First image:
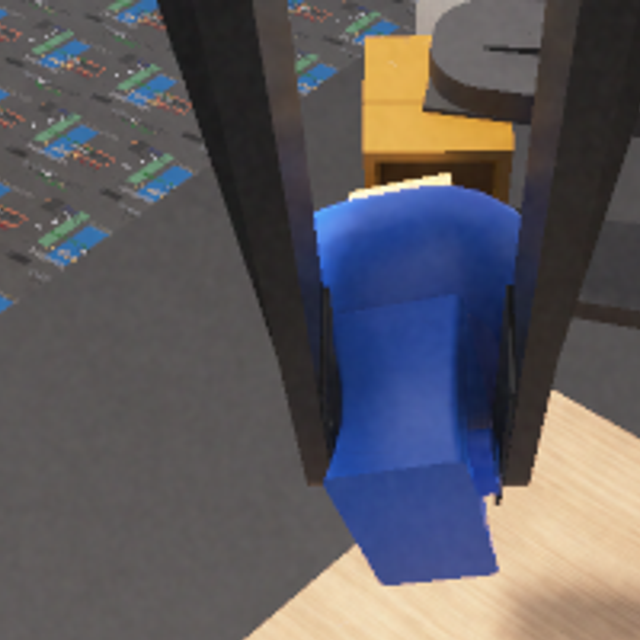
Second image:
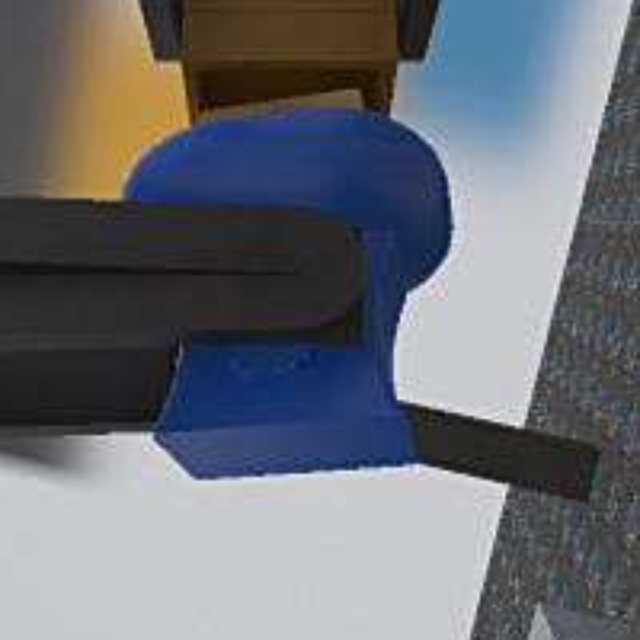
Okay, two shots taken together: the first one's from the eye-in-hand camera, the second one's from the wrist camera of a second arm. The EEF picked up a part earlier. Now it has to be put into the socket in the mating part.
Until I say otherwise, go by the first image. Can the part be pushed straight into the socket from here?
Not yet. Roll the part 13 degrees clockwise, as seen from its back end. Shift the part 3.2 mm to the right. Then push it straight in.
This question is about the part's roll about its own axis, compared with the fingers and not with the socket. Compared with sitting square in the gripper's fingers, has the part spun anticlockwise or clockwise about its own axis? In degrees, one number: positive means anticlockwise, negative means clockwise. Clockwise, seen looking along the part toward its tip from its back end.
13
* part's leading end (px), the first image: (417,243)
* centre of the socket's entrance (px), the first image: (436,236)
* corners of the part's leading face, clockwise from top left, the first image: (352,192), (448,173), (474,288), (390,302)
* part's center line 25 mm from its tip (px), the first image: (417,369)
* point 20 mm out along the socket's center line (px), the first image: (437,336)
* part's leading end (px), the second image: (289,130)
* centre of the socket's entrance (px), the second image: (289,111)
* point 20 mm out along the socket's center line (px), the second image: (289,218)
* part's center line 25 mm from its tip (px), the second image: (289,266)
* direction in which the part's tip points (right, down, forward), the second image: [0.00, -0.90, 0.43]
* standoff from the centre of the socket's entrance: 1.3 mm
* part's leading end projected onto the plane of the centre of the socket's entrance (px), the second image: (289,124)
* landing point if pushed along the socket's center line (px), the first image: (417,236)
